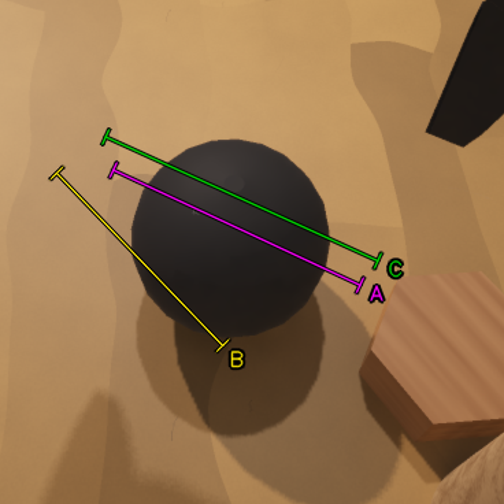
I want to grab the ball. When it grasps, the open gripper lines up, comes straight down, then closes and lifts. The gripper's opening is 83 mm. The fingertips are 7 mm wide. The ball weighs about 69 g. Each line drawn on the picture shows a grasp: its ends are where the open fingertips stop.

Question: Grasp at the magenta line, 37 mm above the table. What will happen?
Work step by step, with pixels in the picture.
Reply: Open fingertips: (113, 170) and (360, 285)
Way in: clear.
The fingers overlap it by 23 mm from their tips.
Width at the pads: 57 mm
Once gripped, the pads press on it about 10° from head-on.
Weight: about 69 g
Center of mass: (230, 238), 1 mm horizontally from the middle of where it's gripped
The pads can hold that.
Answer: It's held firmly, and lifts cleanly.
